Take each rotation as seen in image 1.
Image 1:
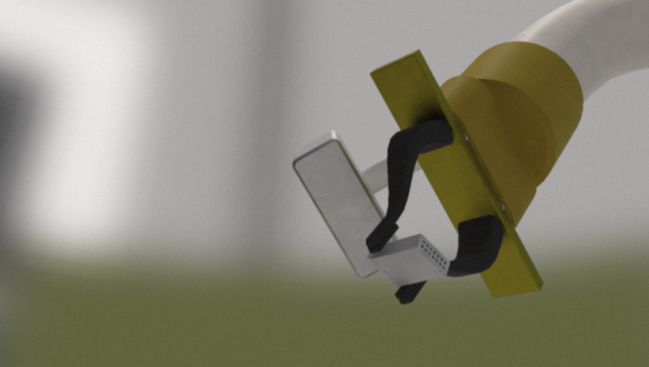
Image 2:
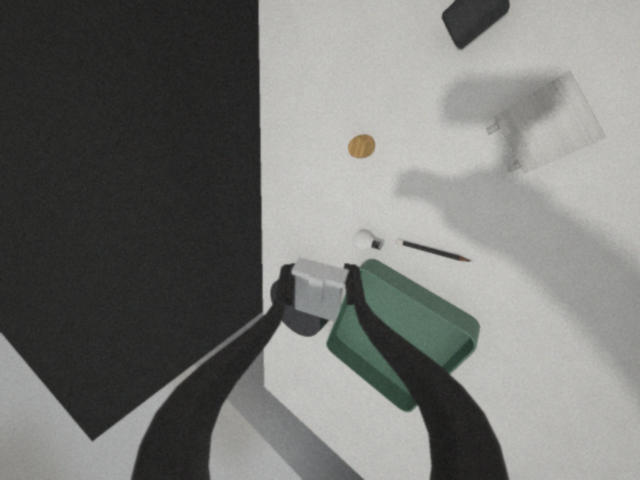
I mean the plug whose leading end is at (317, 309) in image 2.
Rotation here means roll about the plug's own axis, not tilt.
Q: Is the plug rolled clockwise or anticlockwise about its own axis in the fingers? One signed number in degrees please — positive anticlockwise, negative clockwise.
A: +18
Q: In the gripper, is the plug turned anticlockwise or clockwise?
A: Anticlockwise
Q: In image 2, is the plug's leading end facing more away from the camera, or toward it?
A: Away
